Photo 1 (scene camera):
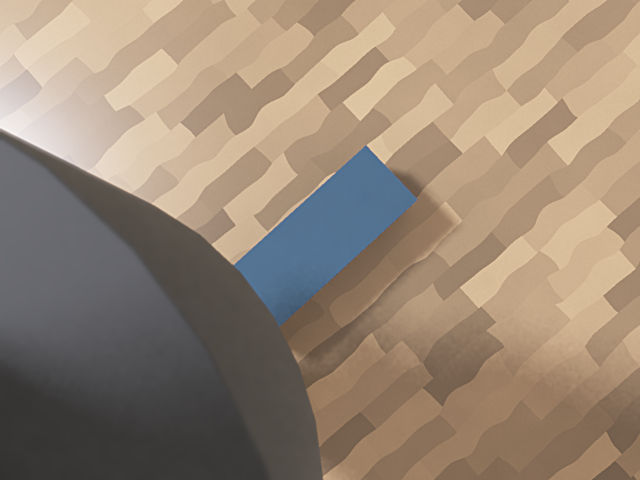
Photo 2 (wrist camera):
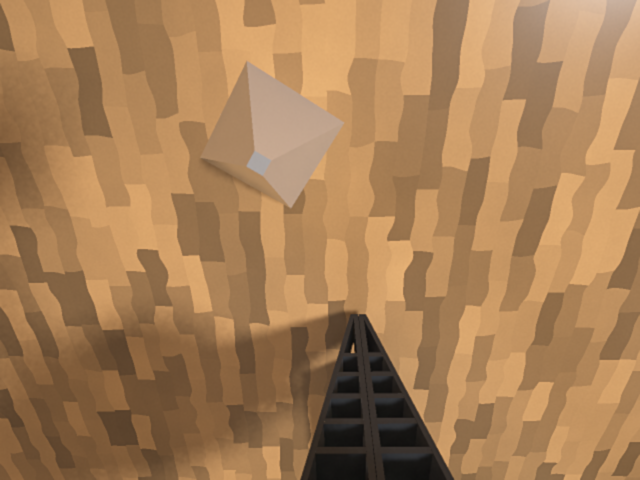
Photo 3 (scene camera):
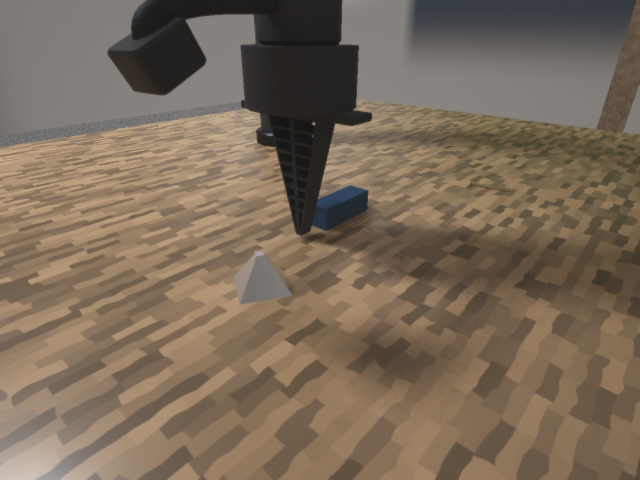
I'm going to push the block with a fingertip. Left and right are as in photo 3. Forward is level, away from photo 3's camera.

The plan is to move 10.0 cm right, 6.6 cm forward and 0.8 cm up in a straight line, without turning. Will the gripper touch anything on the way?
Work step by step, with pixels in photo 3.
Path of the gripper's tip: (303, 232) to (403, 197)
Height above the table: 0.4 cm to 1.2 cm
After 1.6 cm, a finger hits the block at (322, 207).
Answer: Yes
